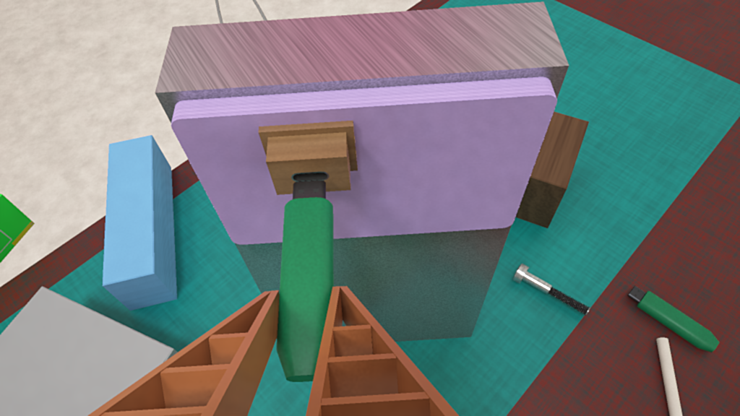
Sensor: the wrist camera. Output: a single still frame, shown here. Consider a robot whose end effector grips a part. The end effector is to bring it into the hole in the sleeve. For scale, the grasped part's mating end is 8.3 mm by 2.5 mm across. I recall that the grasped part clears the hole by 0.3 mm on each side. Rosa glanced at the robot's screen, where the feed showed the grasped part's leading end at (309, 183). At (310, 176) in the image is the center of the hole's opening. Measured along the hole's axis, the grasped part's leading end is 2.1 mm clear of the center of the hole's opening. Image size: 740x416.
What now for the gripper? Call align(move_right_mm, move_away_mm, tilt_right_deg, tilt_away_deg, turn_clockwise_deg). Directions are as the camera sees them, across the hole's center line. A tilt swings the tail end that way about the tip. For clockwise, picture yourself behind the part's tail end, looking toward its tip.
align(0.1, 0.0, 0, 0, 0)
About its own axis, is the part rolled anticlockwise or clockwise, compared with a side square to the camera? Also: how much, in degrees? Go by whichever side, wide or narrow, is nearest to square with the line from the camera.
anticlockwise, 9 degrees
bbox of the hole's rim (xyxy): [292, 172, 327, 181]
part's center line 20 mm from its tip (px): (307, 252)
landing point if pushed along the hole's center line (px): (309, 176)
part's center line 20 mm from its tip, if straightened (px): (308, 252)
